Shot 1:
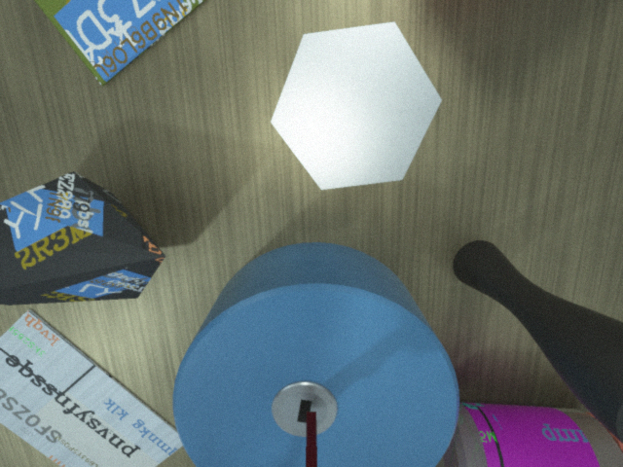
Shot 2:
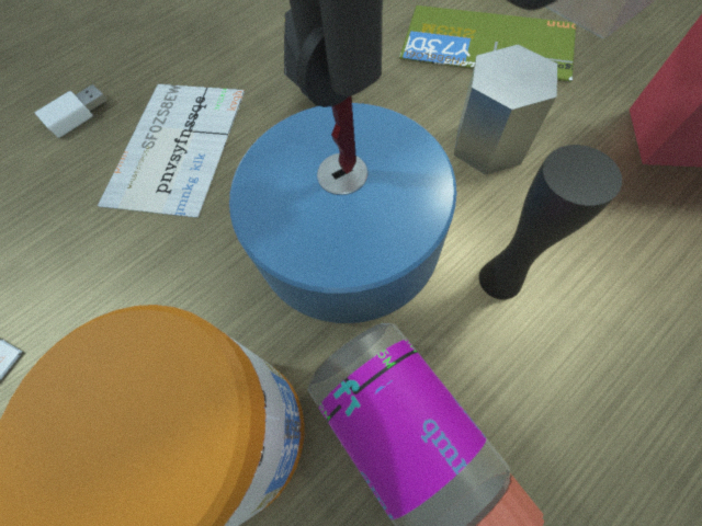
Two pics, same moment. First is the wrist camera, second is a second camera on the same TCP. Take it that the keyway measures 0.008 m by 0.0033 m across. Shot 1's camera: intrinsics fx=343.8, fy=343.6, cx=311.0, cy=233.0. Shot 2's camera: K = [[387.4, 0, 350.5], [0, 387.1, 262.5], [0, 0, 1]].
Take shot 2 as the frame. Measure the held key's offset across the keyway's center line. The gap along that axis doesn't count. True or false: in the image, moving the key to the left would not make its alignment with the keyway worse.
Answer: True

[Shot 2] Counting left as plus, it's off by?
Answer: -1.9 mm

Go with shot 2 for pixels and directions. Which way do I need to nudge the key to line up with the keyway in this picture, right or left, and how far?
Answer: Left, 1.9 mm

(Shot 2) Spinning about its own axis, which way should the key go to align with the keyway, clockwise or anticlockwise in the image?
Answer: It should go clockwise.

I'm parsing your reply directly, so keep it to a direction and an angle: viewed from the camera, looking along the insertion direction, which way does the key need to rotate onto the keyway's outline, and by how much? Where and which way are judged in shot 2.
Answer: clockwise 9°

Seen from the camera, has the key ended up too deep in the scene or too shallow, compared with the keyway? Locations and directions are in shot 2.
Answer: Too shallow
